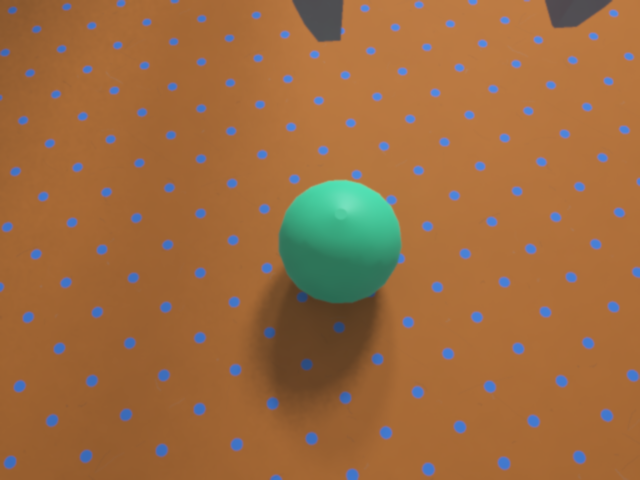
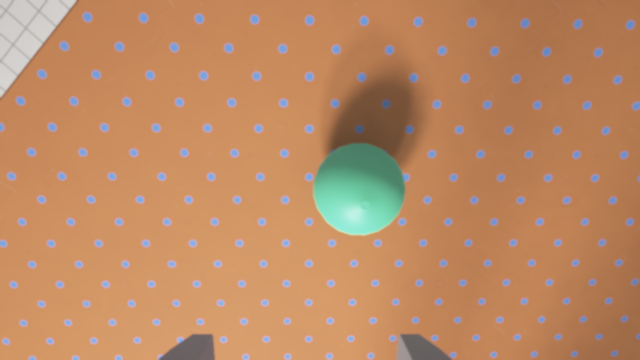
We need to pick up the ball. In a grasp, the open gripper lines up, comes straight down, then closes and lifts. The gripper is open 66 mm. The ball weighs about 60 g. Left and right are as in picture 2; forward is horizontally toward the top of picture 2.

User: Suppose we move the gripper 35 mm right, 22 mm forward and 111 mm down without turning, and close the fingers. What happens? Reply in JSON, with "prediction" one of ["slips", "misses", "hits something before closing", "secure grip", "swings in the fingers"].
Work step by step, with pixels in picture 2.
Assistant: Open fingertips: (310, 192) and (417, 193)
Their height above the table: 36 mm
Way in: clear.
The fingers overlap it by 22 mm from their tips.
Width at the pads: 54 mm
Once gripped, the pads press on it about 10° from head-on.
Weight: about 60 g
Center of mass: (358, 189), 0 mm horizontally from the middle of where it's gripped
The pads can hold that.
Answer: {"prediction": "secure grip"}

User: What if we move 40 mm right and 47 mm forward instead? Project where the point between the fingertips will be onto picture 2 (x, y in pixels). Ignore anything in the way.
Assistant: (427, 232)

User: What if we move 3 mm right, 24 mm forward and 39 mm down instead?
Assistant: (313, 242)
